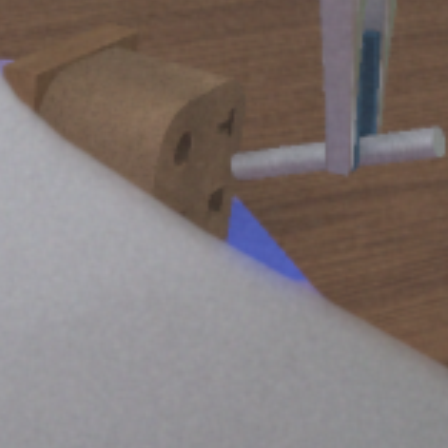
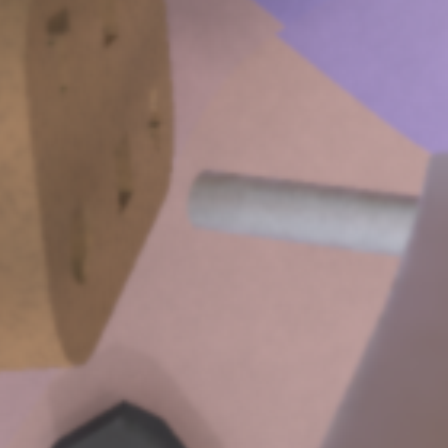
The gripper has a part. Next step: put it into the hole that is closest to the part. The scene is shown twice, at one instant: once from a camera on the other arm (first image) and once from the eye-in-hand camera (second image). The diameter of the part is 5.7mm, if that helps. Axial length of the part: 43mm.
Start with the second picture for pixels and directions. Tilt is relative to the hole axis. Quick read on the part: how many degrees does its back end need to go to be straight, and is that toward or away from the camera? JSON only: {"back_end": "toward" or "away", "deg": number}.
{"back_end": "away", "deg": 22.2}
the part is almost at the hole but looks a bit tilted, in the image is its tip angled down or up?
its tip is angled up.
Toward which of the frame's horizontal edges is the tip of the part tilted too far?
Toward the top edge
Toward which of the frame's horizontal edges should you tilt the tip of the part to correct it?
Toward the bottom edge
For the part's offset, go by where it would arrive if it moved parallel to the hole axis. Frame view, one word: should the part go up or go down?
down
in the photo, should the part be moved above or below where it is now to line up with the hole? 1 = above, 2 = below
2
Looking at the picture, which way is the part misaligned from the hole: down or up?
Up
